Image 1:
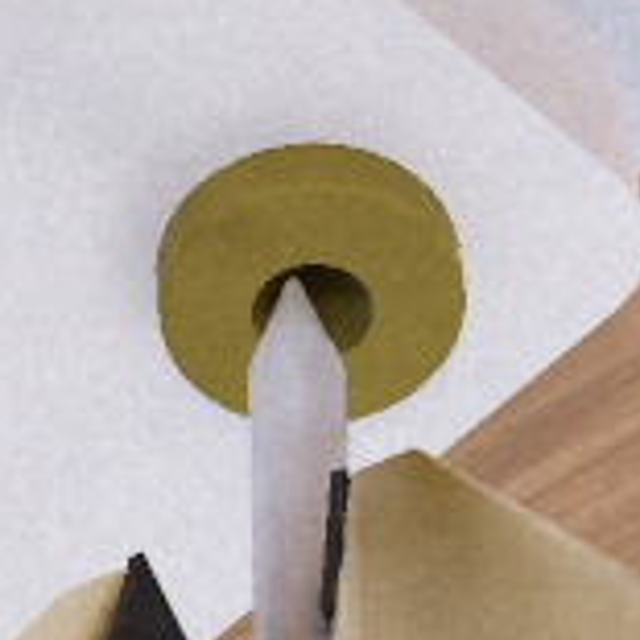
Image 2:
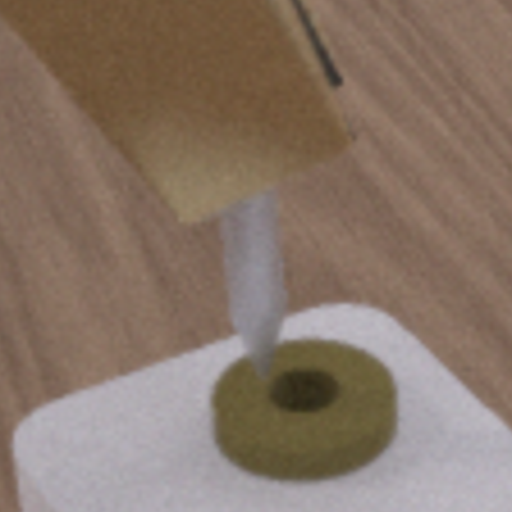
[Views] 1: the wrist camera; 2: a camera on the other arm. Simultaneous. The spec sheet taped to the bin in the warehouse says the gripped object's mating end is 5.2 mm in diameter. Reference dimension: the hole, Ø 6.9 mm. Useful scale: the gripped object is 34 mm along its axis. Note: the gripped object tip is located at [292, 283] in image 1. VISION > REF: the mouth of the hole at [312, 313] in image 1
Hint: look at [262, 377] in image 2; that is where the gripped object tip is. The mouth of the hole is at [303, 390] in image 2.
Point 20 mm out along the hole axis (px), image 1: [334, 554]
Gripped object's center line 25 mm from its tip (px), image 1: [305, 601]
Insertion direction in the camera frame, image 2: [0.02, 0.85, 0.53]
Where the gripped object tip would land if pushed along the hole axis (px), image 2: [264, 392]
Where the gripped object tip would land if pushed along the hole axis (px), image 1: [291, 264]
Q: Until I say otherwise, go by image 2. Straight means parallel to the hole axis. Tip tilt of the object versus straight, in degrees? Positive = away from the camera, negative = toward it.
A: +2°
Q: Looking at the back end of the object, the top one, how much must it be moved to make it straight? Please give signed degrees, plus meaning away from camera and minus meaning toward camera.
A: +2°
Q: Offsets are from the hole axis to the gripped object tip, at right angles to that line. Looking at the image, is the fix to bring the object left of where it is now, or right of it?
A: The fix is to bring it right.
